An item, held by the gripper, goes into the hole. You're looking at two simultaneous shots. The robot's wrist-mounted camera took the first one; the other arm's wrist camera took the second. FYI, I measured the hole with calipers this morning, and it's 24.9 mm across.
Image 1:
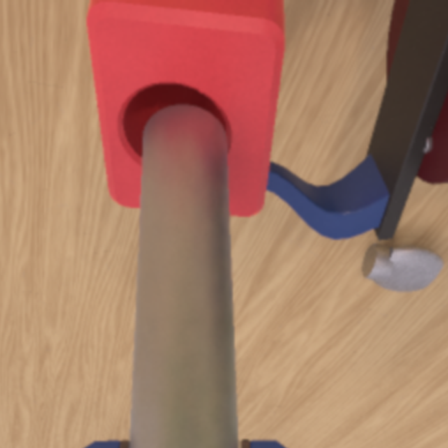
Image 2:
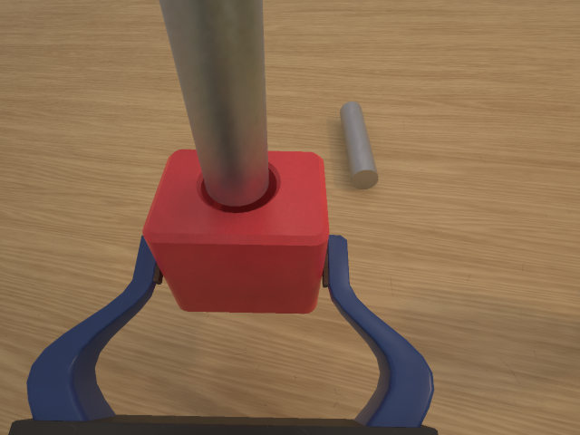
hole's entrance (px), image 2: [238, 181]
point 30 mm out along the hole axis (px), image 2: [228, 97]

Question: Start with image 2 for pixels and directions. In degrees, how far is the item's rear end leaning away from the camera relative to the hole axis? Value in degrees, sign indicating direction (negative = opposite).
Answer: -3.0

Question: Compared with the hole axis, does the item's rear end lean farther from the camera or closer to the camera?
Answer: closer
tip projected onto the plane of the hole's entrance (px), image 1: [186, 135]
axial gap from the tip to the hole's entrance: 2.4 mm
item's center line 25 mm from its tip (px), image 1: [185, 219]

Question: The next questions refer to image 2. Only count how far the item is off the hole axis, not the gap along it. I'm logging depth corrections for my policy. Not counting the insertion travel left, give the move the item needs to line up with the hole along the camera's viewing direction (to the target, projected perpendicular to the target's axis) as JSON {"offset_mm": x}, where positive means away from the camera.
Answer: {"offset_mm": 2.6}

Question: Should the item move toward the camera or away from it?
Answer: away
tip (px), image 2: [237, 181]
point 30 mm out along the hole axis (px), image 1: [166, 227]
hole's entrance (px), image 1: [175, 134]
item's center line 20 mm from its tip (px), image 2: [230, 130]
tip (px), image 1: [185, 142]
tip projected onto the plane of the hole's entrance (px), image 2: [238, 187]
